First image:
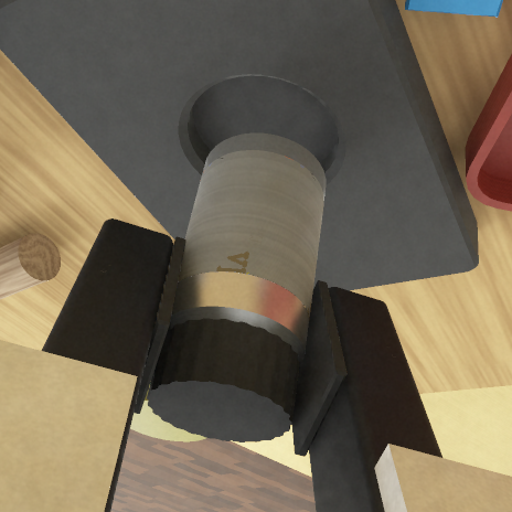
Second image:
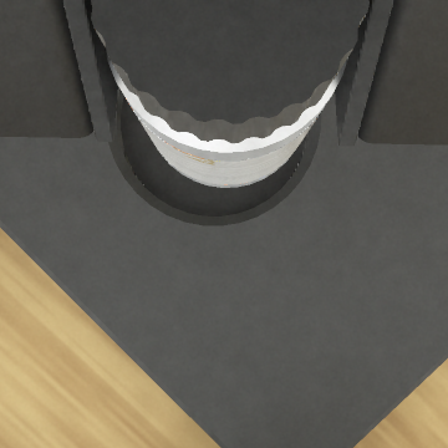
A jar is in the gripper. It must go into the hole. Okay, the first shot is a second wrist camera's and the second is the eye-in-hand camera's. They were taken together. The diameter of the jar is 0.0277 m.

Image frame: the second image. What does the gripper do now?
It's lined up and straight, so push it straight in.
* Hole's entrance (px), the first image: x=261, y=144
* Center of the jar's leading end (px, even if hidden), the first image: x=265, y=173
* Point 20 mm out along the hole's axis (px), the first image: x=247, y=209
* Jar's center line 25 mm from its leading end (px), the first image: x=248, y=261
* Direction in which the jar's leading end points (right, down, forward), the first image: [0.15, -0.83, 0.54]
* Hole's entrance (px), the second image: x=213, y=116
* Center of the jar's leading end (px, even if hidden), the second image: x=226, y=106
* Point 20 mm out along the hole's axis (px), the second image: x=211, y=92
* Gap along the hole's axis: 8 mm
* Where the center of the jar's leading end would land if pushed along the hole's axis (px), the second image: x=226, y=115
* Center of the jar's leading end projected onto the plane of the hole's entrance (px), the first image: x=270, y=147
